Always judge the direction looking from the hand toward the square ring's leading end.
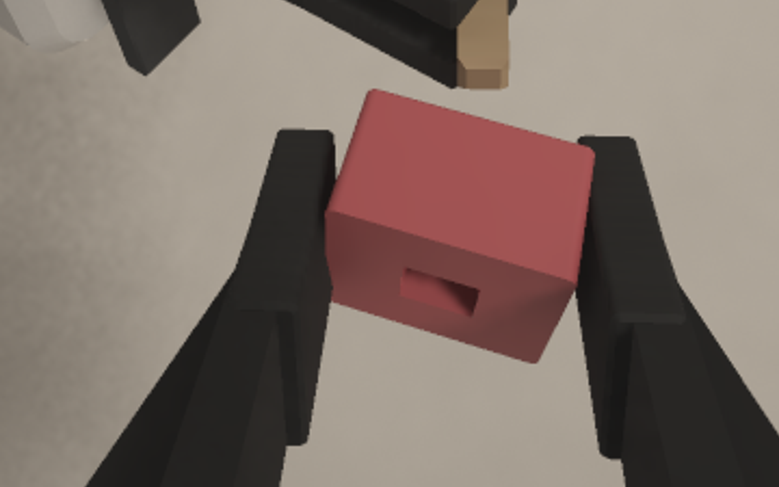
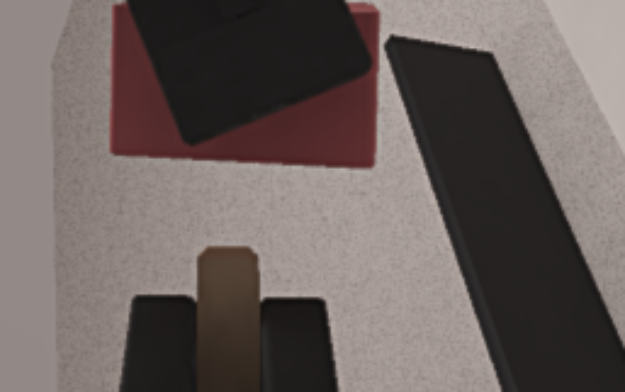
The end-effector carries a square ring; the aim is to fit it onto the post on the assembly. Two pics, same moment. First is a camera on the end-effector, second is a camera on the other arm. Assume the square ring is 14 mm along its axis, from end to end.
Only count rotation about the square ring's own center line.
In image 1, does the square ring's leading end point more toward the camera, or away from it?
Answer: away
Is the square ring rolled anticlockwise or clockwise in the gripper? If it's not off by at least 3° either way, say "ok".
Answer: clockwise
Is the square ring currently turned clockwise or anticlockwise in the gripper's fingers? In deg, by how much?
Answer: clockwise, 5°
